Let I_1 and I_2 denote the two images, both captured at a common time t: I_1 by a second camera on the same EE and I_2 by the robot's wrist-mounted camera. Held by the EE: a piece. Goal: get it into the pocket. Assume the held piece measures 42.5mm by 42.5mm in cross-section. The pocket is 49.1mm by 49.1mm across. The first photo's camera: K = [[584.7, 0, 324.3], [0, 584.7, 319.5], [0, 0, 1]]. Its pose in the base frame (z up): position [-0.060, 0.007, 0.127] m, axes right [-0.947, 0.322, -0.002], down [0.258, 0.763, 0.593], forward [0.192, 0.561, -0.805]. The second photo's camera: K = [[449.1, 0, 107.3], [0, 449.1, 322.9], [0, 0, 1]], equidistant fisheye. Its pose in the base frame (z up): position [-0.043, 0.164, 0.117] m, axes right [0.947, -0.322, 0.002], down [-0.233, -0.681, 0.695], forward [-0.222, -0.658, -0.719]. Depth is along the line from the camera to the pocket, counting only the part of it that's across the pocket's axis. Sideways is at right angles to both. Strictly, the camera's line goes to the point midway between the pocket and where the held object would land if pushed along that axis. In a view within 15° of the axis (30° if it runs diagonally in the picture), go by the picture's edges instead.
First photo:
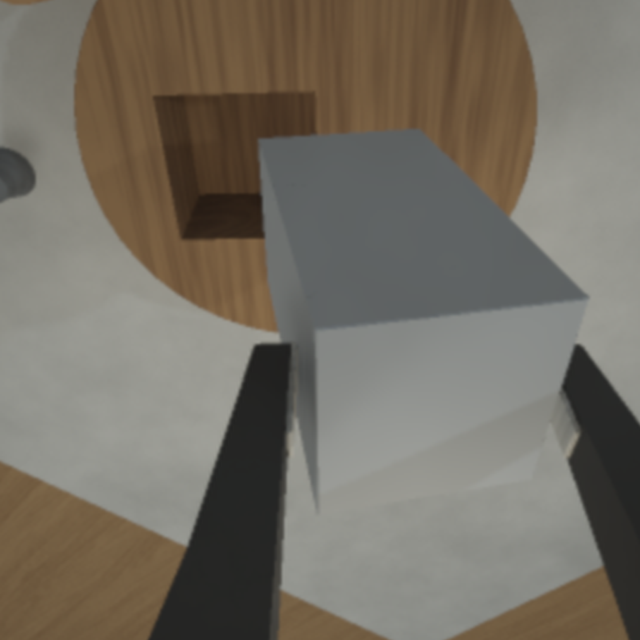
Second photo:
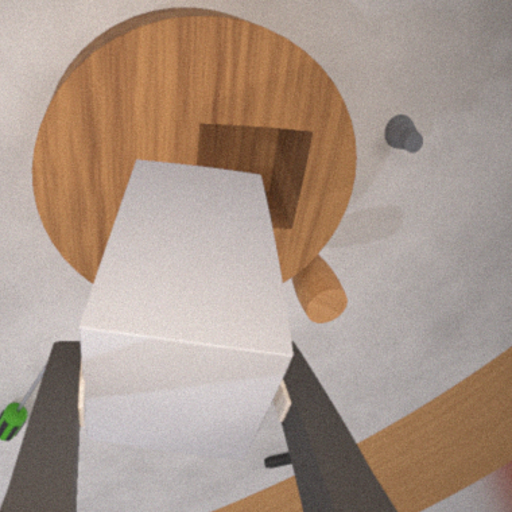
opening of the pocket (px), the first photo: [242, 171]
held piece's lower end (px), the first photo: [339, 209]
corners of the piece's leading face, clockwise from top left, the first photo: [258, 138], [419, 128], [406, 267], [267, 281]
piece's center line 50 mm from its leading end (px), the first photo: [388, 309]
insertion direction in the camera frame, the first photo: [0.00, -0.59, 0.81]
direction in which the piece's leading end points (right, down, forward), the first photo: [-0.19, -0.58, 0.80]
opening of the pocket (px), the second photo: [251, 179]
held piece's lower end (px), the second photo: [192, 218]
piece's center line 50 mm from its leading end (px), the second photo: [185, 311]
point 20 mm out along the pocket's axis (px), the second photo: [264, 202]
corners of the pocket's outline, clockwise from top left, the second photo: [199, 123], [313, 131], [292, 228], [191, 226]
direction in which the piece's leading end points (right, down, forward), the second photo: [0.19, -0.69, 0.70]
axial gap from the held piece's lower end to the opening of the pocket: 32 mm
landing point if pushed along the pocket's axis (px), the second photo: [180, 180]
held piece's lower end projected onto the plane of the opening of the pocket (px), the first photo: [337, 165]
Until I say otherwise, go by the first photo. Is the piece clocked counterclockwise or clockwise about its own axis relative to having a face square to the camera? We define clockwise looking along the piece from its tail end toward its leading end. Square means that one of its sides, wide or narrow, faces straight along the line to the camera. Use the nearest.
clockwise
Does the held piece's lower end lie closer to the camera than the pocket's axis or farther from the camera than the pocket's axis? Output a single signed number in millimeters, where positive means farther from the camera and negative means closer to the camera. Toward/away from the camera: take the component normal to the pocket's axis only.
-7
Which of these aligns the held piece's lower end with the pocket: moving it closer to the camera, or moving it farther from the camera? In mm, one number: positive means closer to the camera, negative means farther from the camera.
-7
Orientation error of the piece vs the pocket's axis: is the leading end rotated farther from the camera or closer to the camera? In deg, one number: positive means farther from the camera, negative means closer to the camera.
2
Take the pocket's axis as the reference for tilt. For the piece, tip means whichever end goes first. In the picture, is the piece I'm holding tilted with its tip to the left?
Yes
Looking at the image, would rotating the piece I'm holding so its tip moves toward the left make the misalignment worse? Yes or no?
Yes
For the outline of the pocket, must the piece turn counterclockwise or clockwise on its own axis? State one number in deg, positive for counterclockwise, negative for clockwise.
1
